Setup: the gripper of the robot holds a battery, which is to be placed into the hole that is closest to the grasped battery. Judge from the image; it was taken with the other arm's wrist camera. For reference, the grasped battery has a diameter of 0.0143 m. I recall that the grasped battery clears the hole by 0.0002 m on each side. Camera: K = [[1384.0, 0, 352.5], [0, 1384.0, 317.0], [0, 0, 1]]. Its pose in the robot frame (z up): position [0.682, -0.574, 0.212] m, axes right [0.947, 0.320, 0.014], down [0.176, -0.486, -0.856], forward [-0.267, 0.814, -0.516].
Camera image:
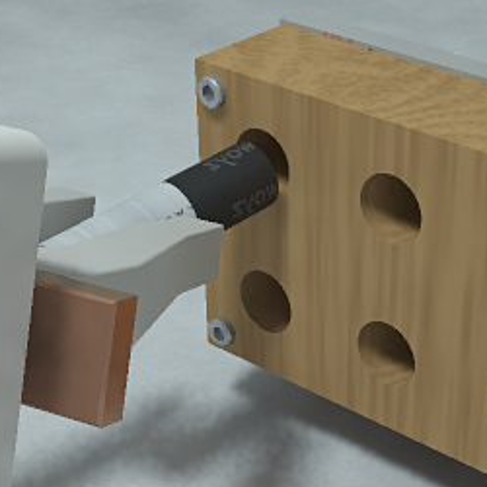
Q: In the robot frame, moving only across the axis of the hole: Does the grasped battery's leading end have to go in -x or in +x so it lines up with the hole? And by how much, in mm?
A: 0.0 mm
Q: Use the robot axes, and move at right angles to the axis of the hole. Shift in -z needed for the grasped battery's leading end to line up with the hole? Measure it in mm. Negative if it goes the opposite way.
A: -1.6
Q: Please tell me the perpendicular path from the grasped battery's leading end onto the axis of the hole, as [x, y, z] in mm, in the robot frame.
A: [0.0, 0.0, 1.6]
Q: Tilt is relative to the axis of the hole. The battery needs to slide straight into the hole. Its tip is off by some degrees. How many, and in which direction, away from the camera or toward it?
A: 7.7 degrees, toward the camera.
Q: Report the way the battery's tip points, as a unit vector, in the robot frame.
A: [0.43, 0.90, 0.10]
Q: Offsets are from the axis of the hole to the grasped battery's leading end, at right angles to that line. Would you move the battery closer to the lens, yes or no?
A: Yes
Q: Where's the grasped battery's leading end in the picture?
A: (255, 173)
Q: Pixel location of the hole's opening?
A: (262, 162)
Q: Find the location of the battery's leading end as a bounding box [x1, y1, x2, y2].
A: [231, 140, 280, 205]
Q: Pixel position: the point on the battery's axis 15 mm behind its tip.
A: (199, 203)
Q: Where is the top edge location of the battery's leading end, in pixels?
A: (239, 141)
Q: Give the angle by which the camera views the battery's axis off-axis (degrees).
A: 56.1
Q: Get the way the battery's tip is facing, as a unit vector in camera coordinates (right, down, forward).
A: [0.69, -0.45, 0.56]
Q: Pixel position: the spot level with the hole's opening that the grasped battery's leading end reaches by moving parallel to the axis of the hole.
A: (262, 170)
